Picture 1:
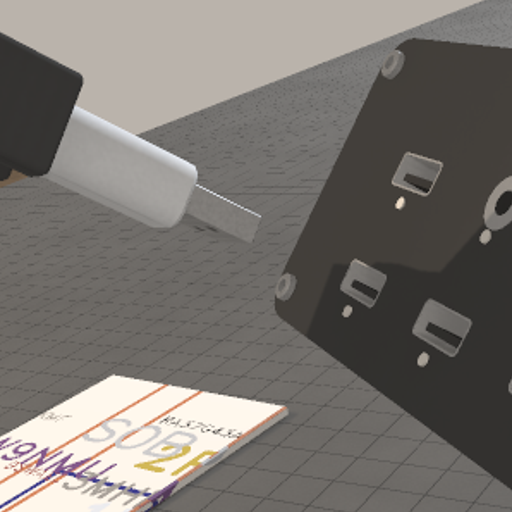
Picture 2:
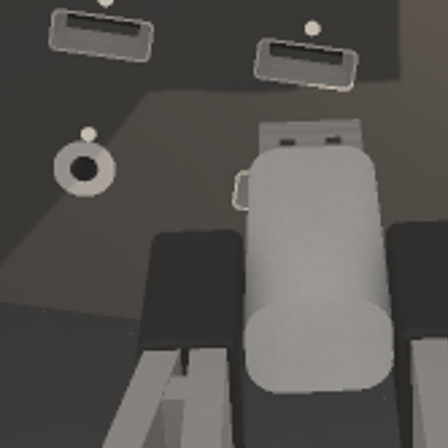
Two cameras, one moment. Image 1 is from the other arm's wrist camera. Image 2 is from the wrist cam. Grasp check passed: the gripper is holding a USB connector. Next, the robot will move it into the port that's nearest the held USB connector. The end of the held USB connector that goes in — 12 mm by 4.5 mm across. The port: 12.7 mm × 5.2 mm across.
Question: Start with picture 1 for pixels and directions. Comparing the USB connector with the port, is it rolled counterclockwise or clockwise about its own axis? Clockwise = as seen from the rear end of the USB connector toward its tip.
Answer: counterclockwise
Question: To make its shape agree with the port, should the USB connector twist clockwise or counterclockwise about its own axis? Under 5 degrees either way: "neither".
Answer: clockwise
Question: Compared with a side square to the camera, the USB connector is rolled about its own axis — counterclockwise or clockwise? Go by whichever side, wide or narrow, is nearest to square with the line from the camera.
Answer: counterclockwise
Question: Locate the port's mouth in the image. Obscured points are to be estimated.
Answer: (362, 282)
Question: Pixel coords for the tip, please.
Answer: (242, 230)
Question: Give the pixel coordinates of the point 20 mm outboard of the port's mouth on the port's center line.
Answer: (263, 234)
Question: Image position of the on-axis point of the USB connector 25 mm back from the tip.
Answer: (96, 160)
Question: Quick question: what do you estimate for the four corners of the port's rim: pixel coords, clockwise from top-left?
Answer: (354, 260), (386, 277), (371, 306), (340, 287)
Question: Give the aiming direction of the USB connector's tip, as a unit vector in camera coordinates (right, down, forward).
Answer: [0.81, 0.31, 0.50]
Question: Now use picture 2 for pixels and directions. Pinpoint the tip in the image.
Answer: (310, 137)
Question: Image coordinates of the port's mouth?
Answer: (305, 64)
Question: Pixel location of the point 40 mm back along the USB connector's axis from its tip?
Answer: (317, 319)
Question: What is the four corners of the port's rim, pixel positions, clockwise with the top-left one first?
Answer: (261, 40), (356, 53), (349, 88), (255, 75)
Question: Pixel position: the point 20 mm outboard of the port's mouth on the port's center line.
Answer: (308, 130)
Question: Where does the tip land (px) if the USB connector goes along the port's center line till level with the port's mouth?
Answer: (306, 58)
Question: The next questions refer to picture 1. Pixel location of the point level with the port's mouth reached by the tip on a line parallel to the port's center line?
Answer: (360, 287)
